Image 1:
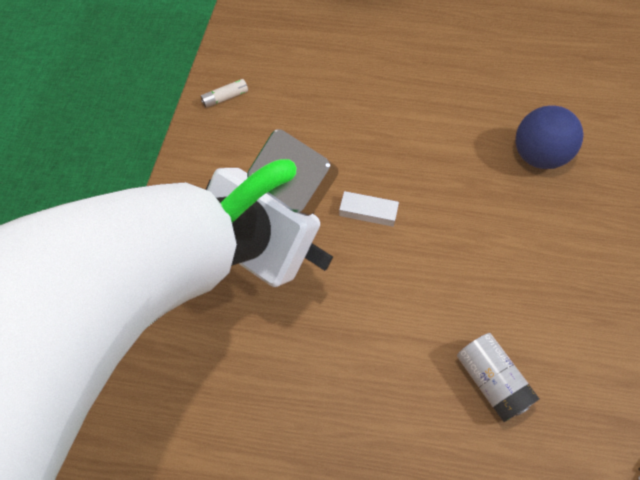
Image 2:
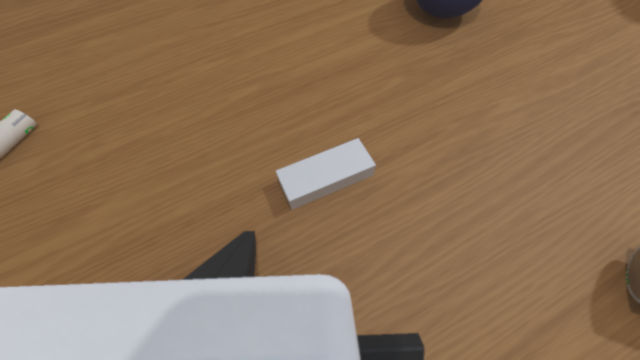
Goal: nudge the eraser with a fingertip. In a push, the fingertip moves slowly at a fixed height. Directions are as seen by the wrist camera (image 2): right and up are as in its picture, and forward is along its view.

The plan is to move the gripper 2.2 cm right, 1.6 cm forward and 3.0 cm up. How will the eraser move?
It slides, and turns clockwise by about 10° (seen from above).
